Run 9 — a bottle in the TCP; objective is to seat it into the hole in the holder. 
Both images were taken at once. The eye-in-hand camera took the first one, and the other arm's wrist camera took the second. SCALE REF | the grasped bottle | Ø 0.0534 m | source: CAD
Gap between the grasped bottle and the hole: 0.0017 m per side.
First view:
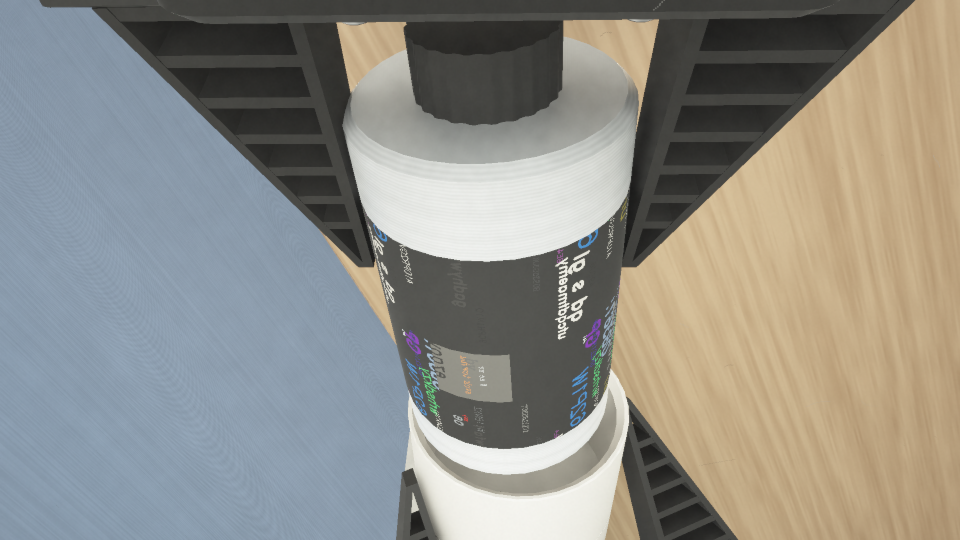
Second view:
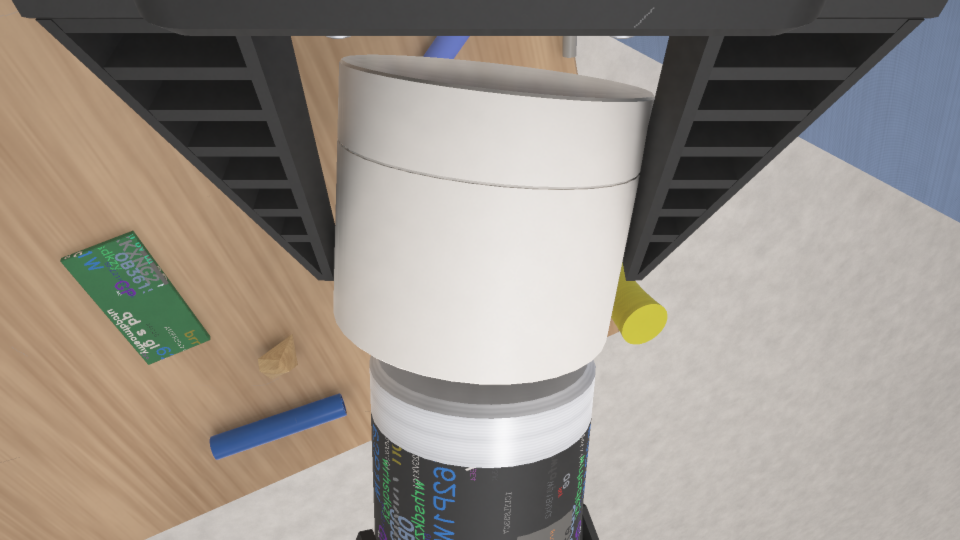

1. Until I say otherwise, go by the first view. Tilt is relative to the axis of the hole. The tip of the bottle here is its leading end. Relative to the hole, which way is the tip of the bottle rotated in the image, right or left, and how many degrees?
Right, 3 degrees
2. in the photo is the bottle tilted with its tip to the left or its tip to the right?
right
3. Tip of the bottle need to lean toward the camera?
Yes
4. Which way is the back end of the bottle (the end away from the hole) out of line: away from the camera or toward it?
Toward it
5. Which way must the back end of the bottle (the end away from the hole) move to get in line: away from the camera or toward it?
Away from the camera
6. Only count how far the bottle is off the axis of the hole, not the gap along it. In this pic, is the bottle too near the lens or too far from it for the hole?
Too near
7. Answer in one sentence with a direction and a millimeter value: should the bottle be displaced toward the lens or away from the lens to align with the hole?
It should be displaced 3 mm away from the lens.
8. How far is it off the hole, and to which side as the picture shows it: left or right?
3 mm to the left
